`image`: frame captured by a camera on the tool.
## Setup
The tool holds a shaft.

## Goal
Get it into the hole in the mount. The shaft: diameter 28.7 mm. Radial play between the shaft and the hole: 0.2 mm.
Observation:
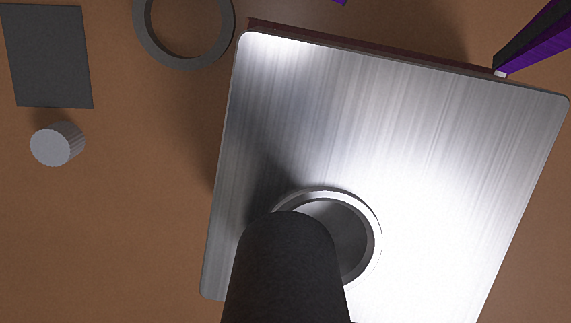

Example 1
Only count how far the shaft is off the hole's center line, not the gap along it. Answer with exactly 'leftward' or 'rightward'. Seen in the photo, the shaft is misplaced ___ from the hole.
leftward
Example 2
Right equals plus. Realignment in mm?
10.9 mm
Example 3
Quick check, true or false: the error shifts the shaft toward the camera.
True
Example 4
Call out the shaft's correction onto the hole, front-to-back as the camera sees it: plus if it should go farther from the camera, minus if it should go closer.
+3.0 mm
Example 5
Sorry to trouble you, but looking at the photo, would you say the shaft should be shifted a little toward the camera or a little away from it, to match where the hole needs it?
away
